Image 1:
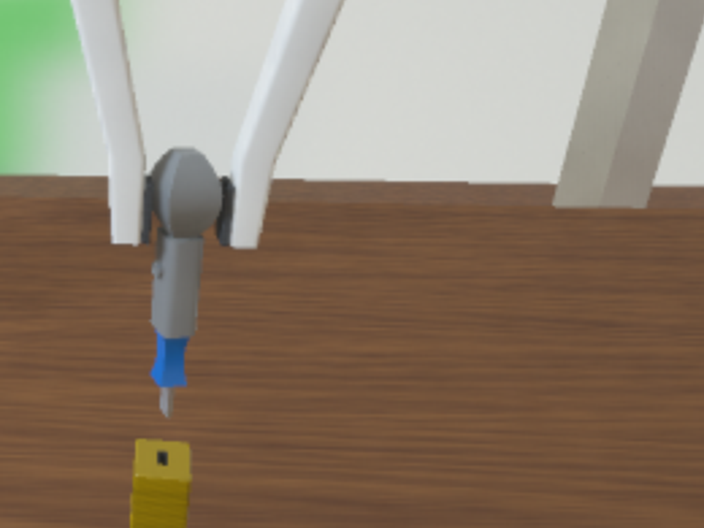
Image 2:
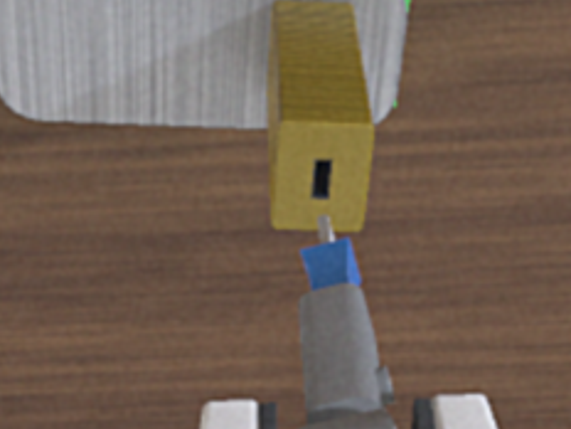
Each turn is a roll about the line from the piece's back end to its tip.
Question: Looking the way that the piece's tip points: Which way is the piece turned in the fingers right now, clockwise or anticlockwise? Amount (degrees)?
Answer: Anticlockwise, 14°
